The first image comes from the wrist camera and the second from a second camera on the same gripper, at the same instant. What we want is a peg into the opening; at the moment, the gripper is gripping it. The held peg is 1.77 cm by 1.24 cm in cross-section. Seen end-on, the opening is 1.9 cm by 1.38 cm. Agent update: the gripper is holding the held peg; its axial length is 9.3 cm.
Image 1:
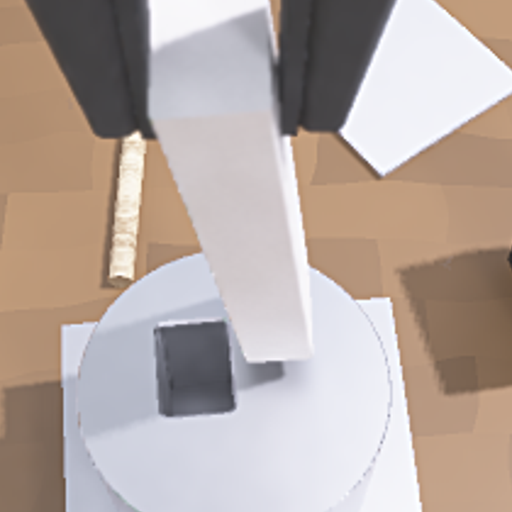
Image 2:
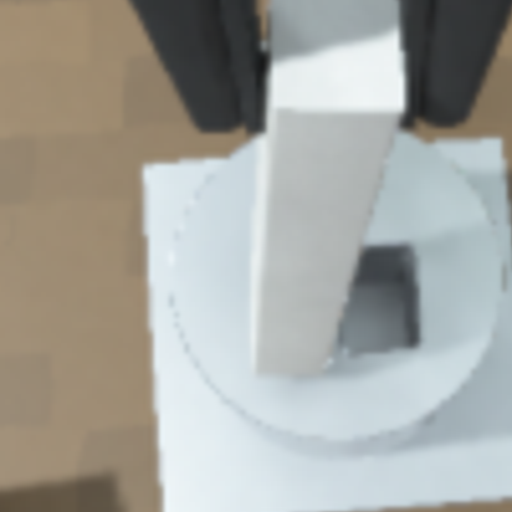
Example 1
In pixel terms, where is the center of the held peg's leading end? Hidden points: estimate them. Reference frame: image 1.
[277, 314]
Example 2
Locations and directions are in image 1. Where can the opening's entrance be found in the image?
[195, 366]
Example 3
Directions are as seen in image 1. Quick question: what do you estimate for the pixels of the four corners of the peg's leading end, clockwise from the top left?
[242, 272], [308, 268], [313, 358], [245, 362]
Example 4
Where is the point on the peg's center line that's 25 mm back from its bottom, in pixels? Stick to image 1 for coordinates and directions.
[265, 267]
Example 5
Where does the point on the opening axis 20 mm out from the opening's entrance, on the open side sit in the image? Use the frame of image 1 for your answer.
[188, 321]
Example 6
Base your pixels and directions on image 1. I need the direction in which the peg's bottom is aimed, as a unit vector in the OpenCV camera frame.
[0.11, 0.20, 0.97]
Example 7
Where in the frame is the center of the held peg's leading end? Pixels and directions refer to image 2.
[287, 327]
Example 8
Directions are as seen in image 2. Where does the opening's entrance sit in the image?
[377, 297]
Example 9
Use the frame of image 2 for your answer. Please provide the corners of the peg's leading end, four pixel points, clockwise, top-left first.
[250, 278], [322, 278], [325, 376], [251, 377]
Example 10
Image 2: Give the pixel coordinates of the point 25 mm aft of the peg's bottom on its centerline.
[295, 275]
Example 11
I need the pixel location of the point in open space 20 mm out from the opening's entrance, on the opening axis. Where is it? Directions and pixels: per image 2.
[382, 272]
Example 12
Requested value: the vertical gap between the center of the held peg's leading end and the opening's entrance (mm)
8.0
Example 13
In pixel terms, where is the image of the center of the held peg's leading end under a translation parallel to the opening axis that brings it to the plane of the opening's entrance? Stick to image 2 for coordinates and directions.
[289, 335]
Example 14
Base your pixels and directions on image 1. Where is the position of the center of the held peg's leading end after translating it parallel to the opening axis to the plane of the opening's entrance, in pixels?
[277, 333]
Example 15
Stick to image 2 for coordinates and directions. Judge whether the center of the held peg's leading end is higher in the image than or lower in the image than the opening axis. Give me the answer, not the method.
lower
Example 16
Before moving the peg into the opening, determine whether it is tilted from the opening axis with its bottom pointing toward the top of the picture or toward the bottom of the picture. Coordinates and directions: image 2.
down
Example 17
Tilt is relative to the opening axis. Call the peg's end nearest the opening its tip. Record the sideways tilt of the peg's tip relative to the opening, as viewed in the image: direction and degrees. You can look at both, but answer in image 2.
Left, 5°
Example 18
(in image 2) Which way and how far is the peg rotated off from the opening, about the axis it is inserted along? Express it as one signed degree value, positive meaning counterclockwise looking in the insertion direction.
-3°
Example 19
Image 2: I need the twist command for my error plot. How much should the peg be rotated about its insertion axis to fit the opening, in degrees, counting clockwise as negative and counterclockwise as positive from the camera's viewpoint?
3°
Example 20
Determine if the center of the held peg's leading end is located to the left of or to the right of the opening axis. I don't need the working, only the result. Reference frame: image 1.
right
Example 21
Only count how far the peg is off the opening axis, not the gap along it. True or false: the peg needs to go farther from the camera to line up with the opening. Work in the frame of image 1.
False
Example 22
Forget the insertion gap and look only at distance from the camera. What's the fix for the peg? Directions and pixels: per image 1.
Move it toward the camera.
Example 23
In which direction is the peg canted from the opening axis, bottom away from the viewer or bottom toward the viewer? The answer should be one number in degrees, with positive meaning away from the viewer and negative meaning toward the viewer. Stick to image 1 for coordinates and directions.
+8
